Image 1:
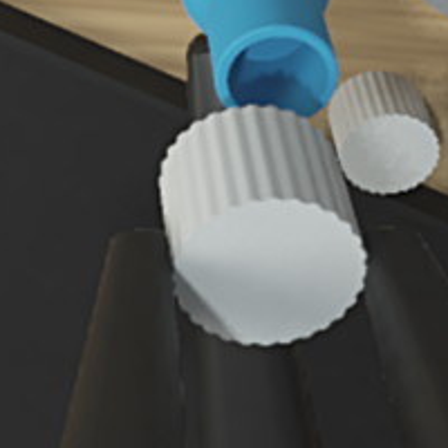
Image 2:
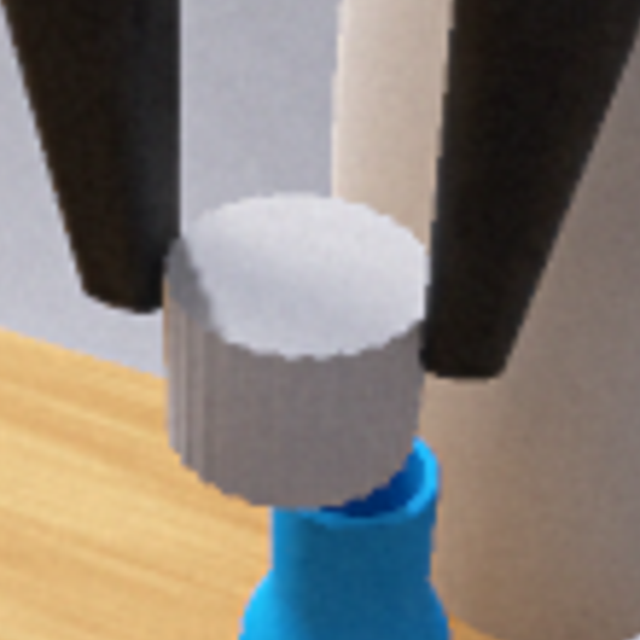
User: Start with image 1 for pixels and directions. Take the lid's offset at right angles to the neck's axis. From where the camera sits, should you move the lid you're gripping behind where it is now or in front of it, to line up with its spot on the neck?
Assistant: In front
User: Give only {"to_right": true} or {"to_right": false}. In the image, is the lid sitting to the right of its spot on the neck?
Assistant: {"to_right": false}
